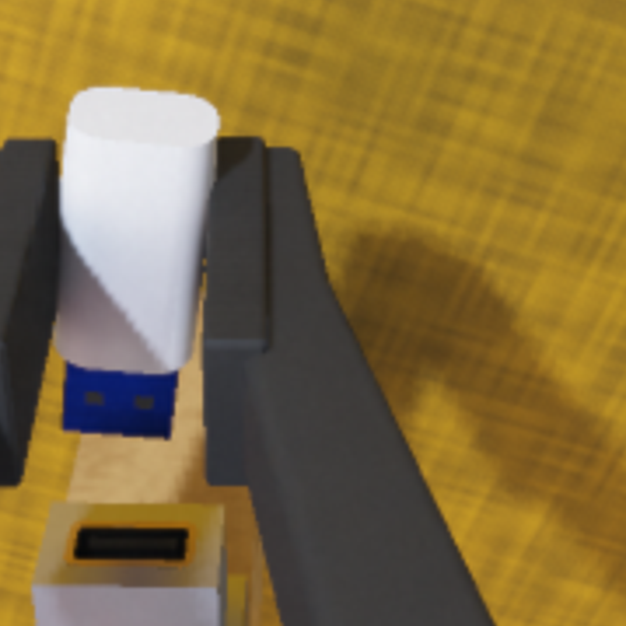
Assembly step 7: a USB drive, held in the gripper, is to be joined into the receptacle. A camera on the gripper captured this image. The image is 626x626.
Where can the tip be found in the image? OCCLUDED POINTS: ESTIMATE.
(117, 421)

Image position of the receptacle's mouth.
(131, 543)

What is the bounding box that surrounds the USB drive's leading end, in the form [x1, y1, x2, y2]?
[60, 402, 173, 441]

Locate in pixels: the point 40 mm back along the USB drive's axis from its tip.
(143, 124)

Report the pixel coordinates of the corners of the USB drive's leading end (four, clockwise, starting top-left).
(65, 402), (173, 411), (171, 441), (60, 432)

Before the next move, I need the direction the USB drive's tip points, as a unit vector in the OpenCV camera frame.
[-0.12, 0.83, 0.55]

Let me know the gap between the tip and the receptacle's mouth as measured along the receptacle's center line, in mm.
11 mm

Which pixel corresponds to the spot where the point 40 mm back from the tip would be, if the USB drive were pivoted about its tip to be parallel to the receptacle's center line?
(90, 97)

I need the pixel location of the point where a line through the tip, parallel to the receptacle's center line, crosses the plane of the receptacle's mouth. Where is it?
(124, 496)

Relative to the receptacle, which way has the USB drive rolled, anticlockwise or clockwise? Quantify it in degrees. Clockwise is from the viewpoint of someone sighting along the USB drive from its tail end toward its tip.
anticlockwise, 3 degrees

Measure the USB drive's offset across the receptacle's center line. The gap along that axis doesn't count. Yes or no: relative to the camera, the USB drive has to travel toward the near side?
Yes

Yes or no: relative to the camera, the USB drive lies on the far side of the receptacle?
Yes

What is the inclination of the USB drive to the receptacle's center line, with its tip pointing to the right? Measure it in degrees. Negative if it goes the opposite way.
-7

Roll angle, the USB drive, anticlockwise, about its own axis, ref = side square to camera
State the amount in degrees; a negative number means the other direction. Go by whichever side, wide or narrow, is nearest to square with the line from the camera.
-1

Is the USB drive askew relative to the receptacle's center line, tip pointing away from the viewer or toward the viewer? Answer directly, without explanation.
away

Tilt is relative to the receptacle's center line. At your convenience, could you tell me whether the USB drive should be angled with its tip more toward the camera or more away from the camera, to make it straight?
Toward

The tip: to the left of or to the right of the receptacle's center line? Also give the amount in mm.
0 mm
